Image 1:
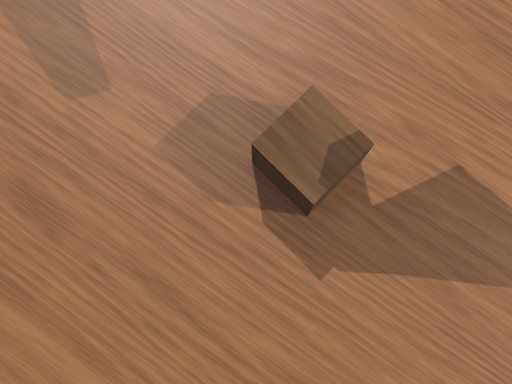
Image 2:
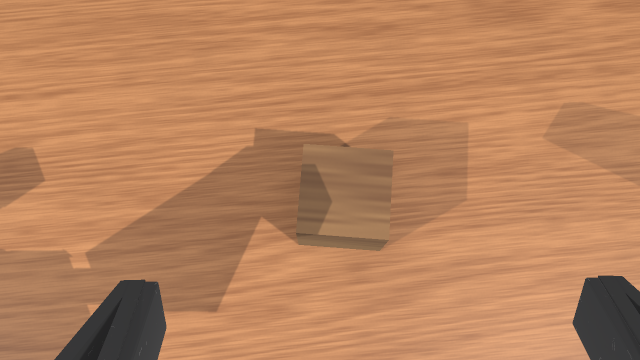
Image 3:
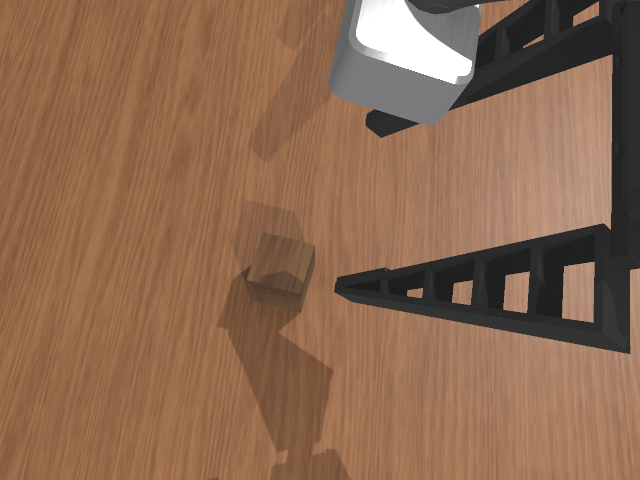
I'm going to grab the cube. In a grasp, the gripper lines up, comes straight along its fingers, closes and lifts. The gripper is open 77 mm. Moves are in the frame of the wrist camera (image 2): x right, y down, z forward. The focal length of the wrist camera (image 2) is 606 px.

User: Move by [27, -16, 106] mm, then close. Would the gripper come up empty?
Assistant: Yes.

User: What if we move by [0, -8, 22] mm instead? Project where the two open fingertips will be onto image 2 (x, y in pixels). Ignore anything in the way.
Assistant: [189, 245] and [534, 242]

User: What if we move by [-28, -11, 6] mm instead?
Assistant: [26, 241] and [420, 238]
